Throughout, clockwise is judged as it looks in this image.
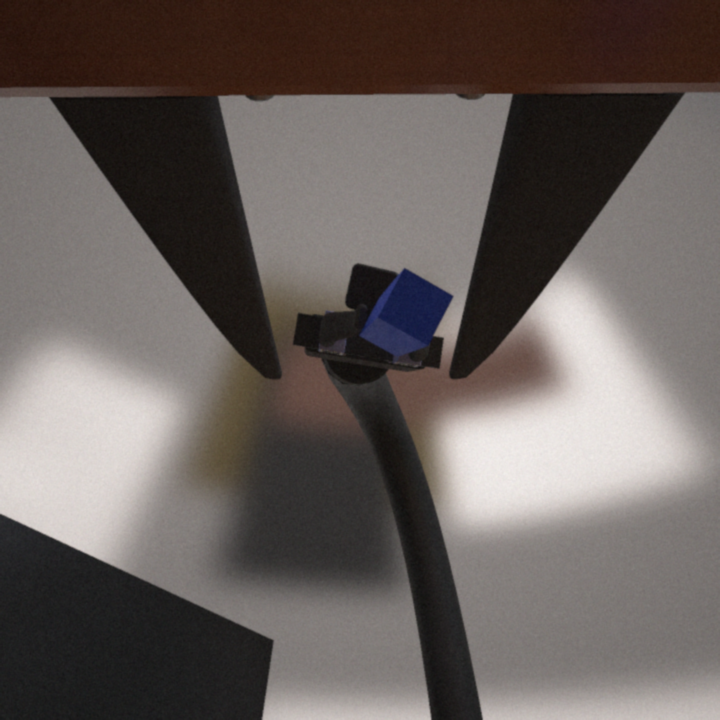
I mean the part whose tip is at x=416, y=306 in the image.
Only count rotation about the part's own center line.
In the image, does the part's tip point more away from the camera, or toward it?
toward

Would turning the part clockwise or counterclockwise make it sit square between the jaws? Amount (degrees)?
counterclockwise, 20°

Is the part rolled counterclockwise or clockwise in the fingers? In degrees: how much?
clockwise, 20°
